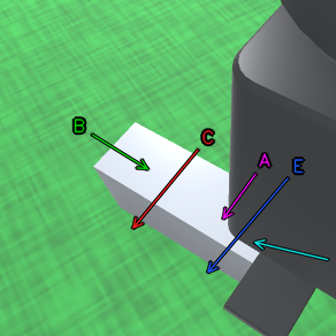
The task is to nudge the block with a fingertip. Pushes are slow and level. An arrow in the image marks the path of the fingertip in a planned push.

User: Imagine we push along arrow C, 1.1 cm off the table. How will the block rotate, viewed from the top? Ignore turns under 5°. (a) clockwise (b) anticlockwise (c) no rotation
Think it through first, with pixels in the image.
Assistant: The push goes from (197, 149) to (133, 227).
In the image, it goes mostly down.
The center of mass is at (192, 206). Projected to the push's height, it's at (194, 216).
The push's line passes left of the center of mass.
Pushing down, left of the center of mass, turns it counterclockwise.
Answer: b
